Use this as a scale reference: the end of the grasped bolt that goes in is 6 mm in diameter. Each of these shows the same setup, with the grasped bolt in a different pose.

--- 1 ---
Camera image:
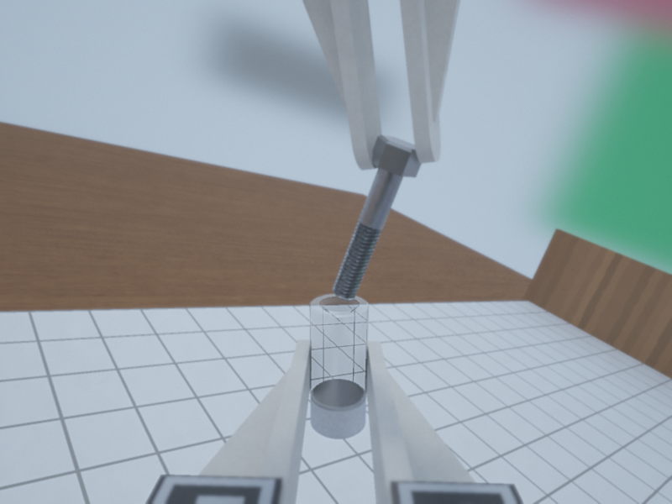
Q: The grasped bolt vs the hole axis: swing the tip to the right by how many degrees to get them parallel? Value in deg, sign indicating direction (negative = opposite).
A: 18.4

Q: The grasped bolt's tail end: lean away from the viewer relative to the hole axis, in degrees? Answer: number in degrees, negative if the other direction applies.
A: -7.2

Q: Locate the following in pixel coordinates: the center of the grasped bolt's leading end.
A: (343, 294)

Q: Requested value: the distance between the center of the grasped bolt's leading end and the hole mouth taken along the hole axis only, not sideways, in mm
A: 1.1 mm

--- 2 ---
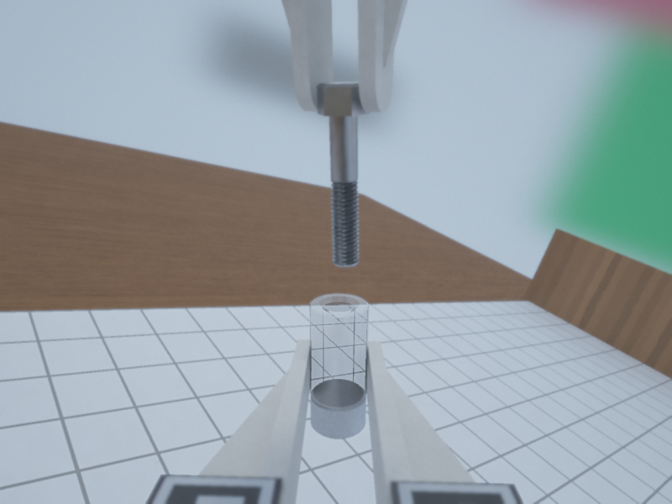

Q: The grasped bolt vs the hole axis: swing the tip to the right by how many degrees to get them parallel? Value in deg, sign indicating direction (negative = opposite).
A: -1.6

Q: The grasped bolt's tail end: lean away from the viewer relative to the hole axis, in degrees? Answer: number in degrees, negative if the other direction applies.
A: -5.9

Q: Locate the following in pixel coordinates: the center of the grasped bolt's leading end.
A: (345, 262)

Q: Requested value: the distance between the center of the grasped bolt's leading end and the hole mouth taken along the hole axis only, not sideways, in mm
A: 10.6 mm

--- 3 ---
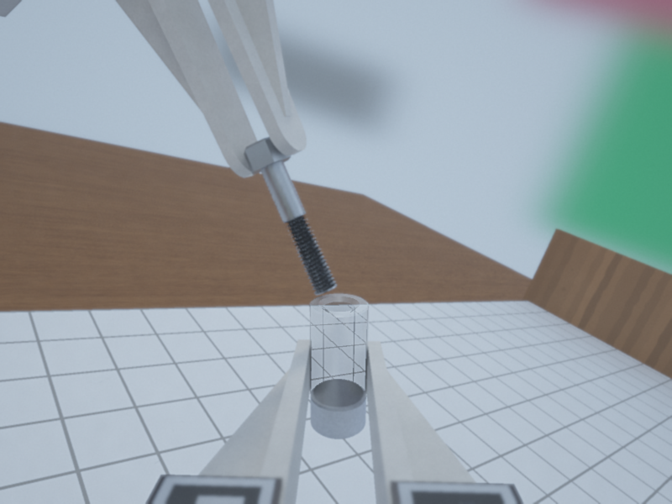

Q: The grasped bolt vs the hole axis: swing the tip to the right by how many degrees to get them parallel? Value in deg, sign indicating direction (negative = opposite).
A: -23.5

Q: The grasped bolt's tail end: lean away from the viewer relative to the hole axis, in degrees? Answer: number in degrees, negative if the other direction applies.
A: 9.7

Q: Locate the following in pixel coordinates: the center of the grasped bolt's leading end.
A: (326, 290)

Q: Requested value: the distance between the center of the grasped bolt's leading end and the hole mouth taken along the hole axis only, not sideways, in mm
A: 1.7 mm

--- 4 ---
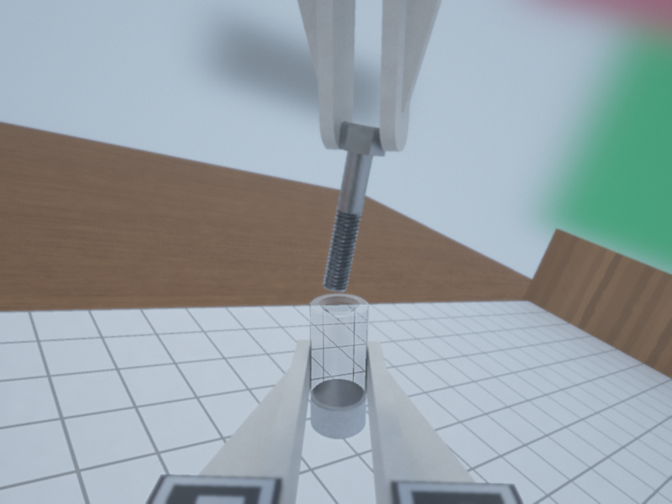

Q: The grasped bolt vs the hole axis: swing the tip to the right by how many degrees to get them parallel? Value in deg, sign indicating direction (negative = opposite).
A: 9.8

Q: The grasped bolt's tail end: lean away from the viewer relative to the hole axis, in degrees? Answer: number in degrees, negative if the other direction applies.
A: -1.2

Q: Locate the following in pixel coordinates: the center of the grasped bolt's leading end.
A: (334, 287)

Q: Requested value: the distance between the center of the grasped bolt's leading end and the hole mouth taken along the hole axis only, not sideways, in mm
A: 2.9 mm

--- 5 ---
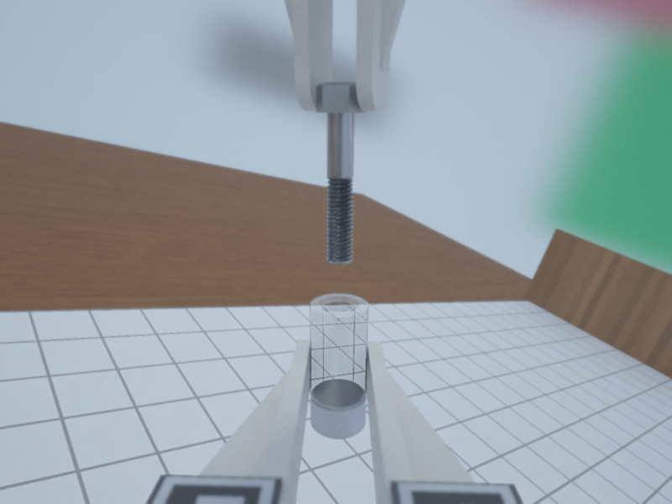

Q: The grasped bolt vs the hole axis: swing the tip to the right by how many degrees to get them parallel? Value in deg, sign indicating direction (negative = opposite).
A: 0.0

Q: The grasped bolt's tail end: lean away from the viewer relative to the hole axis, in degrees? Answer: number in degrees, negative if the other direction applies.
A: 0.0

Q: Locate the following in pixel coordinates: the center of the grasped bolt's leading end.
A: (339, 260)

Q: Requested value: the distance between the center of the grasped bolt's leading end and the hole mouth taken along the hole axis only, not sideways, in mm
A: 10.6 mm

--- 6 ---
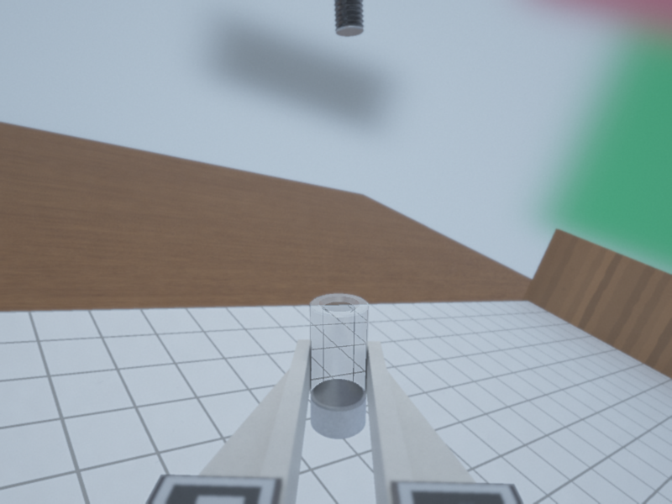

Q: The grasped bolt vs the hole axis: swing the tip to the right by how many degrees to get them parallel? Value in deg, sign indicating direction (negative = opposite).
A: -2.9

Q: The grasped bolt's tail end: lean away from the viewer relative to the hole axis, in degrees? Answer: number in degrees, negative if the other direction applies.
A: 8.0

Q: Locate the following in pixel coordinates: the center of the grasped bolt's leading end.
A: (349, 32)

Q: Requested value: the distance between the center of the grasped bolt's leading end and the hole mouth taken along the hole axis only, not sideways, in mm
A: 58.3 mm

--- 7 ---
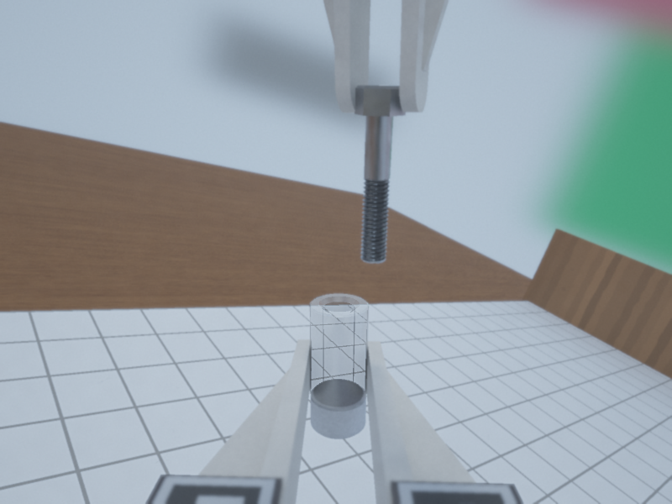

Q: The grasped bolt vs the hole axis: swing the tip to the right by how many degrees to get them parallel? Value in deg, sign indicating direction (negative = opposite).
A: 0.6

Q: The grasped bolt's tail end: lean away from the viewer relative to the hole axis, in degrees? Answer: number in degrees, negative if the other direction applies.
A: -3.5

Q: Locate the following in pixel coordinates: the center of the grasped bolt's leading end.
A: (373, 259)

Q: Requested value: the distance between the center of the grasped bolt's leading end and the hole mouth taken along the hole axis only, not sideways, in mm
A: 10.3 mm

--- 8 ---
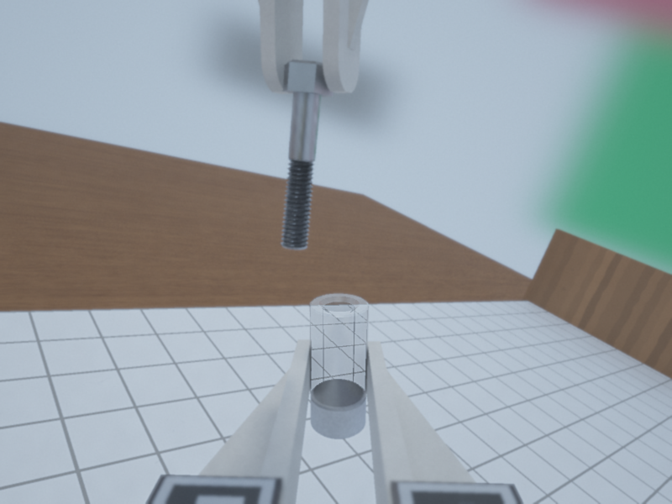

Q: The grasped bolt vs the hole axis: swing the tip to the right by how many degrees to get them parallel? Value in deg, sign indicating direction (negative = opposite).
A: 5.7

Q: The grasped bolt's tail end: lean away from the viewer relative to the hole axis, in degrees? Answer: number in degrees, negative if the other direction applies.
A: 1.6

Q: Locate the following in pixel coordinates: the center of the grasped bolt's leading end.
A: (294, 246)

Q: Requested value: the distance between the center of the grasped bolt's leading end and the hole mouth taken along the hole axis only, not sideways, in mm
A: 14.4 mm
